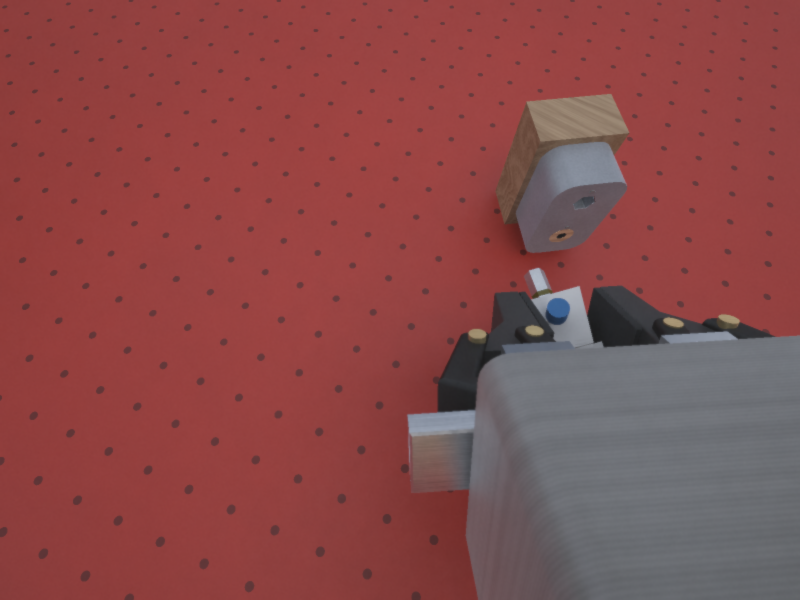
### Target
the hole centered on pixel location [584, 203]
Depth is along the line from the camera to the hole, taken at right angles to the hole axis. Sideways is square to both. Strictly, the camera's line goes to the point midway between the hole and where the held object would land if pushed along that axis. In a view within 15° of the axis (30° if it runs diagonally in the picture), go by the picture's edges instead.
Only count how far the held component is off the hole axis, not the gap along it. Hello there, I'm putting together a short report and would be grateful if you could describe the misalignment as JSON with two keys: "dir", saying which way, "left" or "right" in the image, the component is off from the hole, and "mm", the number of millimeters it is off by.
{"dir": "left", "mm": 24}
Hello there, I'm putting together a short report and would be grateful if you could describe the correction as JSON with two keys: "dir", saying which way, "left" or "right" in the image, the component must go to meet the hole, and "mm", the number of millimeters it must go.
{"dir": "right", "mm": 24}
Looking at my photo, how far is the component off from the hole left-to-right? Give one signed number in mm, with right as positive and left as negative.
-24 mm
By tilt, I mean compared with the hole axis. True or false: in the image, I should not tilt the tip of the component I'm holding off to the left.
True
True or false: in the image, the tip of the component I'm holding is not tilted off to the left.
False
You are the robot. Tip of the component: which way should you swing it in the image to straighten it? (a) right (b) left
a
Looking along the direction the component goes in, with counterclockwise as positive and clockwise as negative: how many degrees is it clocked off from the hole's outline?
14°
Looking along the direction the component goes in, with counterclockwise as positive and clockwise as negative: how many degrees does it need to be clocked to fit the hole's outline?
-14°
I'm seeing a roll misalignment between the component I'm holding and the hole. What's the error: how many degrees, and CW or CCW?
14° CCW
